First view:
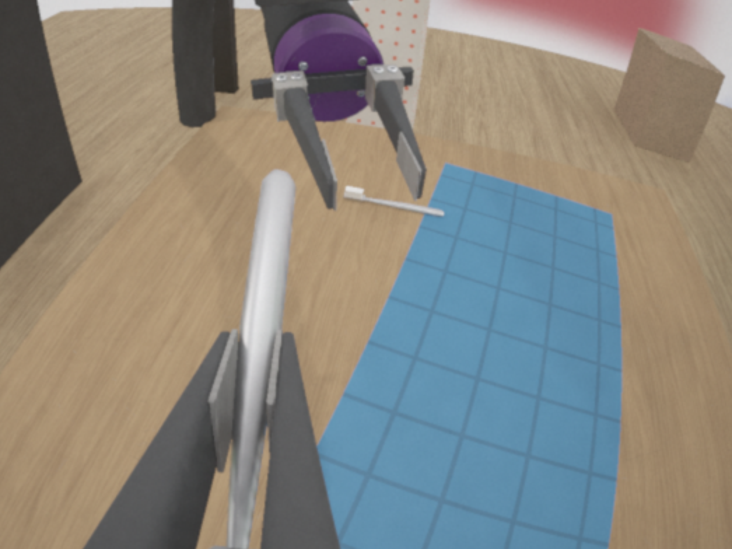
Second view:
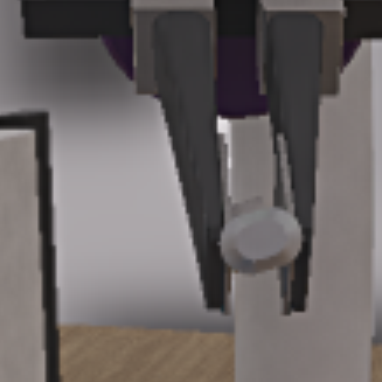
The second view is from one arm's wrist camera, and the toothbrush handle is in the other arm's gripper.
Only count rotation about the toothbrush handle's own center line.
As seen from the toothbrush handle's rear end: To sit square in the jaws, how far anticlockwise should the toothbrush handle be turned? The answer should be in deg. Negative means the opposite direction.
17.8
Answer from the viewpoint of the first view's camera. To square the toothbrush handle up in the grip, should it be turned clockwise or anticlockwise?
anticlockwise
